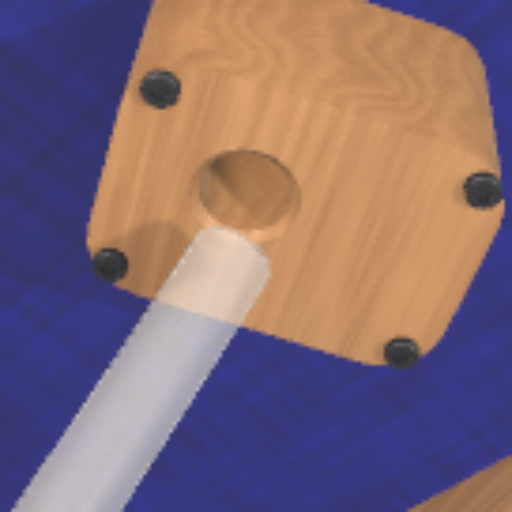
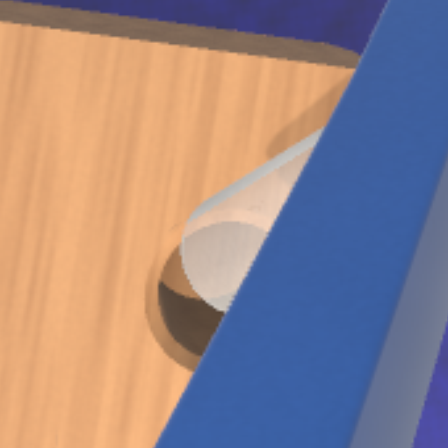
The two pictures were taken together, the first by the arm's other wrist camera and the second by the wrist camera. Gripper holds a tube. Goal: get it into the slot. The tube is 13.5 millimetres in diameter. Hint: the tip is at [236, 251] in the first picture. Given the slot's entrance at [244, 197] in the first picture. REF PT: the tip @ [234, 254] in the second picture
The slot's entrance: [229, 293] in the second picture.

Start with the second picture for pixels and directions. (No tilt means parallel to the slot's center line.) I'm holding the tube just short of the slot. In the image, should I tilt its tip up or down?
Up
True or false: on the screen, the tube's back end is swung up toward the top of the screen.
True
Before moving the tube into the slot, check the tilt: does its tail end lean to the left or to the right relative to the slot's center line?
Right
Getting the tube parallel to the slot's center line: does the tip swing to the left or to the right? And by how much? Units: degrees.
Right, 21°
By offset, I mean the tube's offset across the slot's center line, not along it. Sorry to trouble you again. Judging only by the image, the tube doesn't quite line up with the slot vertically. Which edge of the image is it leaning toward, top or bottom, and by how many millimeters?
Top, 5.6 mm
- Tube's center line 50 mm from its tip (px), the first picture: [73, 500]
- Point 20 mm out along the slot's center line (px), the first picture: [233, 270]
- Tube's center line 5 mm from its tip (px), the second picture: [254, 243]
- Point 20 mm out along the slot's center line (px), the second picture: [243, 329]
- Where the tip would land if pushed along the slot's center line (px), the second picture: [229, 243]
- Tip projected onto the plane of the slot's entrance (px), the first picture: [240, 224]
